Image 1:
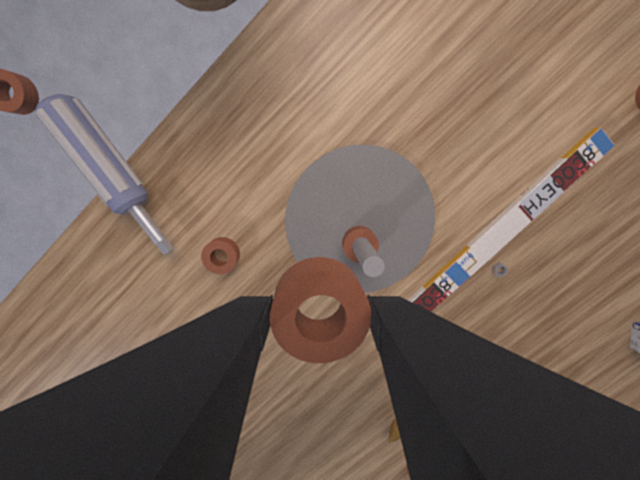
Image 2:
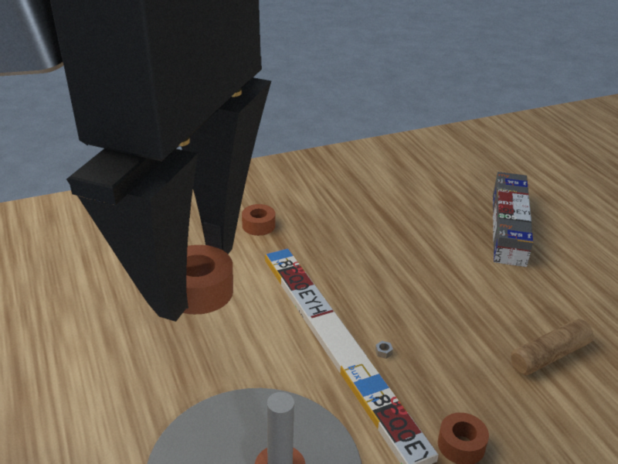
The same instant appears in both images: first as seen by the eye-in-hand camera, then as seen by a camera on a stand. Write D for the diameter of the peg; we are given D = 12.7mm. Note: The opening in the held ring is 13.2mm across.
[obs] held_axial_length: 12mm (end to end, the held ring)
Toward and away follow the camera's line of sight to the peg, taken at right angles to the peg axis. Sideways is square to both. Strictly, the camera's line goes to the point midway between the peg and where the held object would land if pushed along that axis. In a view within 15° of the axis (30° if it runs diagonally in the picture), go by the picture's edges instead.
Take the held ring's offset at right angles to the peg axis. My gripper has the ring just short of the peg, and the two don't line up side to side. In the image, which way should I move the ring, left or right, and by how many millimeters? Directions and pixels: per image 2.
Right, 32.3 mm

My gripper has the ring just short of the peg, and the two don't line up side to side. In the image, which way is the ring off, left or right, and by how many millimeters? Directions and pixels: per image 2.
Left, 32.3 mm

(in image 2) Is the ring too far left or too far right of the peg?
left

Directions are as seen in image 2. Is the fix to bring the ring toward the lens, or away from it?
Away from the lens, 21.4 mm.

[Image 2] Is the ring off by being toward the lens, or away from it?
Toward the lens, 21.4 mm.
